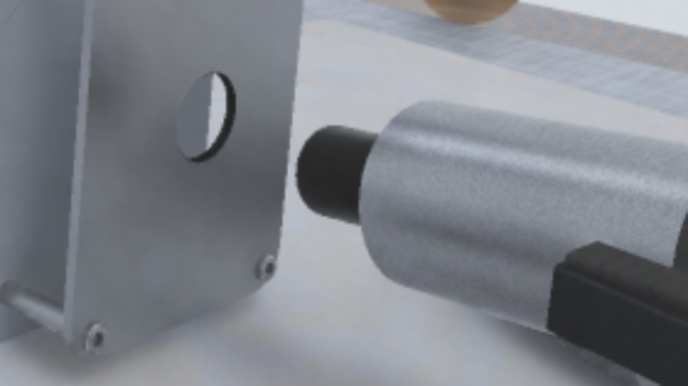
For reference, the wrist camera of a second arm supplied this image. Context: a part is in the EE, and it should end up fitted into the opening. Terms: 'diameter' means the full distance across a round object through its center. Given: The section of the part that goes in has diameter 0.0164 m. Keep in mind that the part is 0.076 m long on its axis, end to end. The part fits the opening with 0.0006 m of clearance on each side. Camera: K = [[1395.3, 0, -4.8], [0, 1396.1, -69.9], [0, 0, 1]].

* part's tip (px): [327, 169]
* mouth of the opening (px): [207, 117]
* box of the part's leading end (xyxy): [295, 126, 358, 212]
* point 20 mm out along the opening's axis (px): [292, 146]
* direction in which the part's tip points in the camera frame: [-0.52, -0.03, 0.85]
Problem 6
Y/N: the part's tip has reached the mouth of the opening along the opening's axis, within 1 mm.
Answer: no
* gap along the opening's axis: 28.1 mm
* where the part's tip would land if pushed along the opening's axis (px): [204, 127]
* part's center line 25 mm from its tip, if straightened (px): [454, 213]
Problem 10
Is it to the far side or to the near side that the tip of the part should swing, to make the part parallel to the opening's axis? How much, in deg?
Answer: near side, 14°
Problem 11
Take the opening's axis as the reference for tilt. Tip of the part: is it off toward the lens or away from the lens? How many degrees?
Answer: Away from the lens, 14°
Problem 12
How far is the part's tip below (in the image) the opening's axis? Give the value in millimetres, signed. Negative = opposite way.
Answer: 1.9
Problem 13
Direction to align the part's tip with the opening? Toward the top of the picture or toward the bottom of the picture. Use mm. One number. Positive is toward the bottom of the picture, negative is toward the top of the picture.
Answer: -1.9
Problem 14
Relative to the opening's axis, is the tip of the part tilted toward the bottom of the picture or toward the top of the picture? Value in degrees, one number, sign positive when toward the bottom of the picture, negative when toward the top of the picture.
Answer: 4
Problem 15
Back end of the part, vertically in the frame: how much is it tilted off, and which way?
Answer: 4°, up
